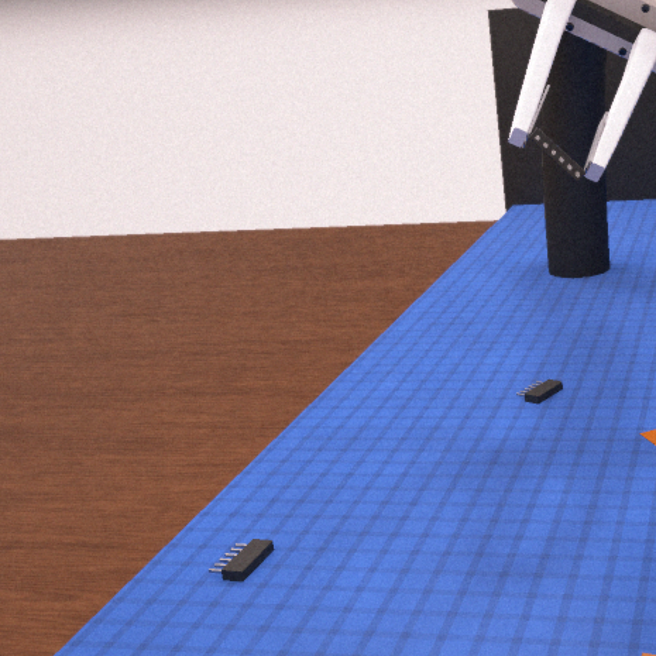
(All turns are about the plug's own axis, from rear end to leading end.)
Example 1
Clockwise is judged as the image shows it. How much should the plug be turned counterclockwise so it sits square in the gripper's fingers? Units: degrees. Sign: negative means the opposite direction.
18
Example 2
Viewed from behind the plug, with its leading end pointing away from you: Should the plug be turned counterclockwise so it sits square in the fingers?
no
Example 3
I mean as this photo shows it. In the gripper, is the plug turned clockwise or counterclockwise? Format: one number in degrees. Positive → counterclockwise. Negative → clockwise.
-18
